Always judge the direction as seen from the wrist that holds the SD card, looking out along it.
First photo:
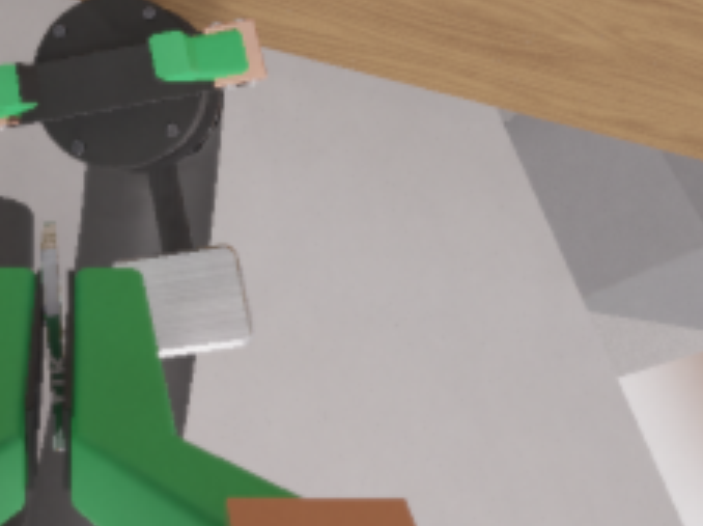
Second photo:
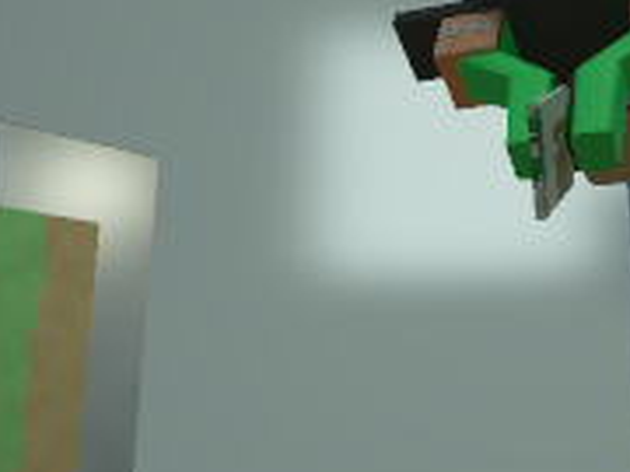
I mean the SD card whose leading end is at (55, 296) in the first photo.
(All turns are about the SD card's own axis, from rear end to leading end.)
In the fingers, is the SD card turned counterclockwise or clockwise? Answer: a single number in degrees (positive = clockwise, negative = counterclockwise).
-5
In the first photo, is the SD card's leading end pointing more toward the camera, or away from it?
Away
